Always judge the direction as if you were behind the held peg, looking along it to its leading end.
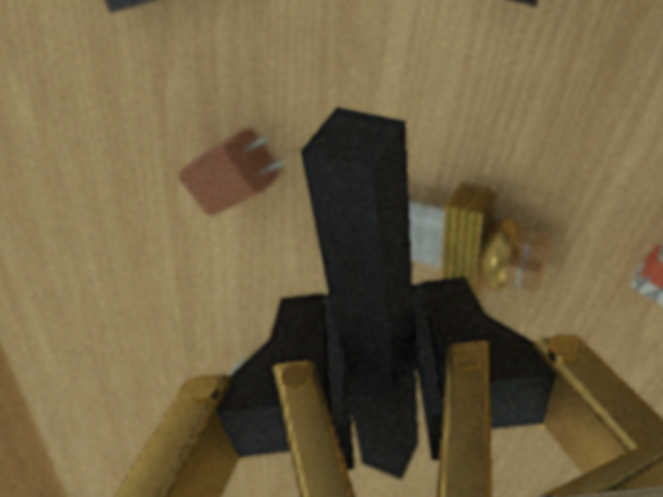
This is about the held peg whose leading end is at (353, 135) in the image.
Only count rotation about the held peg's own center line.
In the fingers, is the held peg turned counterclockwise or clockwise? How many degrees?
Counterclockwise, 30 degrees
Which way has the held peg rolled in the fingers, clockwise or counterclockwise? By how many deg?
Counterclockwise, 30 degrees
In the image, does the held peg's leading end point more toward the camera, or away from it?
Toward
